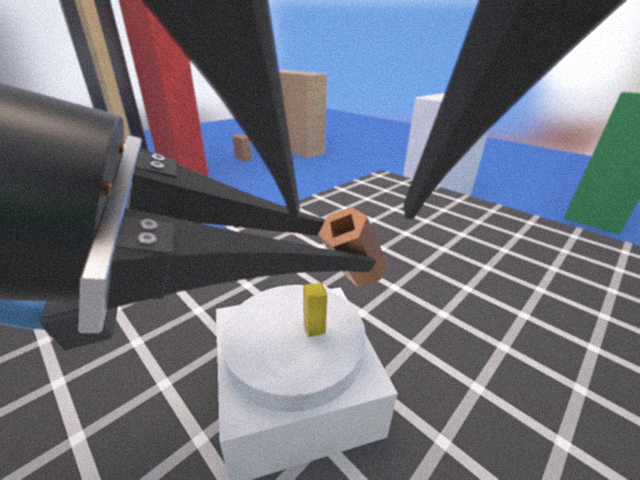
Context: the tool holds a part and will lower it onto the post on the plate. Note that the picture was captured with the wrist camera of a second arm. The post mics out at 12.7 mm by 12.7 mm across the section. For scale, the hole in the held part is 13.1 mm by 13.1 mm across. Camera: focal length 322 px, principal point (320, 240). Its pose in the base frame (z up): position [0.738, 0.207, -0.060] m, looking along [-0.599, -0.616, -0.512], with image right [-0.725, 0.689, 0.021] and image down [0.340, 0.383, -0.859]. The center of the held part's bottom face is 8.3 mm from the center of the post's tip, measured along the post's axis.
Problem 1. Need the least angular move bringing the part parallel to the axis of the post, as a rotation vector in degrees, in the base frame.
[-6, -29, 0]
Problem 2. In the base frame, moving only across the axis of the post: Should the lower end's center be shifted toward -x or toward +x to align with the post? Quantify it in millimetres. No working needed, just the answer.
30.6 mm +x
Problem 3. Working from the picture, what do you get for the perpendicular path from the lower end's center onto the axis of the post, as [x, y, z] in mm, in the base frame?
[30.6, -13.9, 0.0]
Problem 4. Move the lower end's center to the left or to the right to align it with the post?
Left
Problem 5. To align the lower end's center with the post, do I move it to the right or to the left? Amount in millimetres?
30.5 mm left
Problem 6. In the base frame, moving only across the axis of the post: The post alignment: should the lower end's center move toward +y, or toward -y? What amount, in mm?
13.9 mm -y
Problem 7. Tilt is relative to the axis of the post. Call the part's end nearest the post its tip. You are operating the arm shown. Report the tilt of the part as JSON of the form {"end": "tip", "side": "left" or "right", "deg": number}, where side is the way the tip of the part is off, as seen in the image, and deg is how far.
{"end": "tip", "side": "right", "deg": 23.1}
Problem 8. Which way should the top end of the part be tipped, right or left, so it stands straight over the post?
It should be tipped right.
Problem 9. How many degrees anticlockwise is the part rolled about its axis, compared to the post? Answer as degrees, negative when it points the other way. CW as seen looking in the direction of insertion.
-14.3
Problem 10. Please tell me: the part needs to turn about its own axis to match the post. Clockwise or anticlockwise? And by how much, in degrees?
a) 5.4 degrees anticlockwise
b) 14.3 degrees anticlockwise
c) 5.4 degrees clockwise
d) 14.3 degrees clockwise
b
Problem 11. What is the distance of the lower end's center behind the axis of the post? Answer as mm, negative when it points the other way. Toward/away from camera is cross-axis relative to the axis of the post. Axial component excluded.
14.0
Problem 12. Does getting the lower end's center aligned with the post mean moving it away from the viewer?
No
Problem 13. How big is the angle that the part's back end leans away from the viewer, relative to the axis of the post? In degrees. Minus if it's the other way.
-19.7
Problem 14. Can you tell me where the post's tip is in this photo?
(315, 288)
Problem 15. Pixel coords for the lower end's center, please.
(365, 268)
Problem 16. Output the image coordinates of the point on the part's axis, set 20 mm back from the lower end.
(355, 249)
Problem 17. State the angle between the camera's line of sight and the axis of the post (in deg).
50.6
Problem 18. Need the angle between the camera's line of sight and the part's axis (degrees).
38.7
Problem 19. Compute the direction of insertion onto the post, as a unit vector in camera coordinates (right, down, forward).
[-0.02, 0.86, 0.51]
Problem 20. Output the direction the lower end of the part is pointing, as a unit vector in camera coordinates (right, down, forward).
[0.40, 0.61, 0.68]
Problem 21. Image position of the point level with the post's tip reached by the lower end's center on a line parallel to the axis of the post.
(364, 278)
